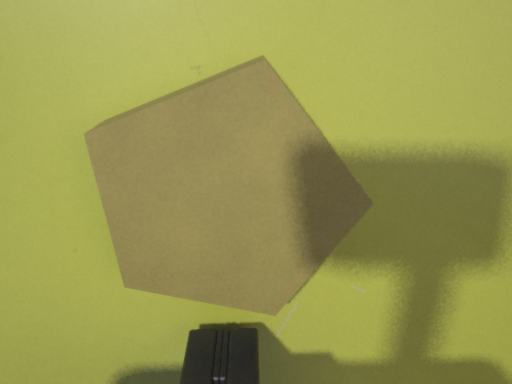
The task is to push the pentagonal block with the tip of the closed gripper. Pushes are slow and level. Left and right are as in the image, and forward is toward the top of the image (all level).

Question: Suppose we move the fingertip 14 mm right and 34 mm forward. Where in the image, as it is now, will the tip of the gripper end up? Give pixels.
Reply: (270, 262)

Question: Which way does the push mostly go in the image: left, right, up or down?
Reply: up

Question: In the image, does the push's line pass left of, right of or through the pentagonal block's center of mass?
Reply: Right of it

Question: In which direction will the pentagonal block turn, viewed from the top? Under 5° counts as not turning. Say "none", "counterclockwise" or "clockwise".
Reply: counterclockwise

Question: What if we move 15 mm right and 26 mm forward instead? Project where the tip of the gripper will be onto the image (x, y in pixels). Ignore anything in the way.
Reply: (270, 284)
